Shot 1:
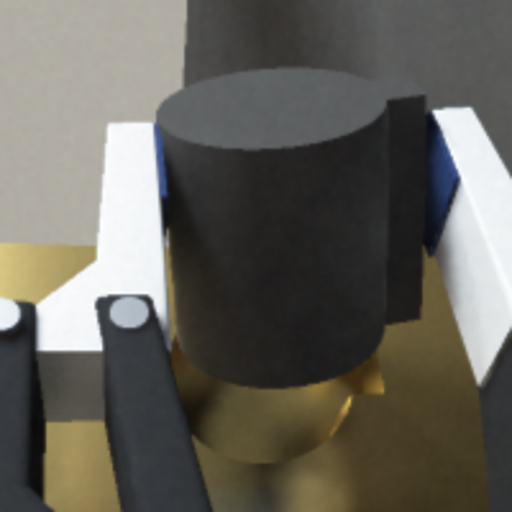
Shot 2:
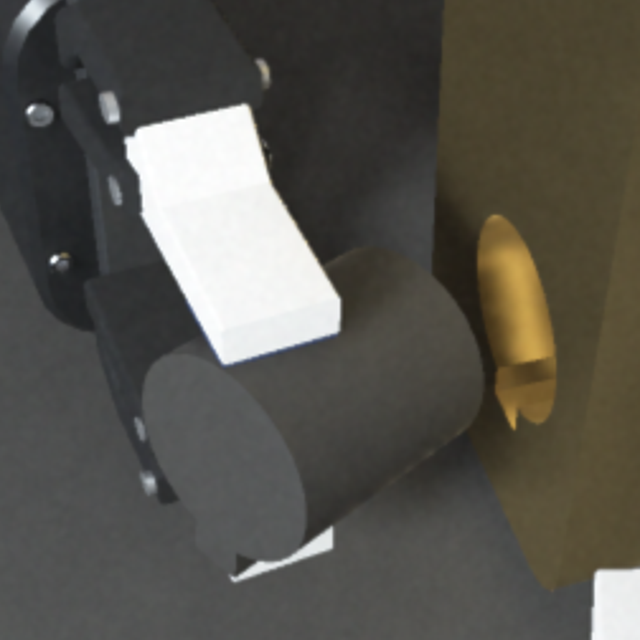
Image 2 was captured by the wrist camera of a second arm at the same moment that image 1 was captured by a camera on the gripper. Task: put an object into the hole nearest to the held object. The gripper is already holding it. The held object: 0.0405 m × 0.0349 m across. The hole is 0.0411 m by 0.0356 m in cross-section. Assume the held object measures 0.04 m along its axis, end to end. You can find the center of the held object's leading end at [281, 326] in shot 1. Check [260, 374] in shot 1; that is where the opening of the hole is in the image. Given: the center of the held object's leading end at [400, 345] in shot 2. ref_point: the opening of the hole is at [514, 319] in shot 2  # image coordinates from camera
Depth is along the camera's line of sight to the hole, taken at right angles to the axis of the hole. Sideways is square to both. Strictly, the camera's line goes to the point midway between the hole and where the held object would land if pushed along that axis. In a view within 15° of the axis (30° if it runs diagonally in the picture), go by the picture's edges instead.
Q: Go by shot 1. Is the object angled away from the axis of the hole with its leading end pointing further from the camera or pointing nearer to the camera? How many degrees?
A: nearer, 24.1°
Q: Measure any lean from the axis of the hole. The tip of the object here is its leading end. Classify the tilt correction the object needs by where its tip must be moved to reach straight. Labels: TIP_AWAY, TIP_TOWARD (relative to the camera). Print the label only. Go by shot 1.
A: TIP_AWAY
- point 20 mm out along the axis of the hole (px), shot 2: [400, 345]
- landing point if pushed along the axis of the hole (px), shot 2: [514, 319]
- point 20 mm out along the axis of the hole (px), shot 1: [281, 326]
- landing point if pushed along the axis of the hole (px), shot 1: [260, 374]
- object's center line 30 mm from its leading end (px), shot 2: [268, 429]
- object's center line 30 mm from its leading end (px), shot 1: [274, 163]
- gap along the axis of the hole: 20.0 mm
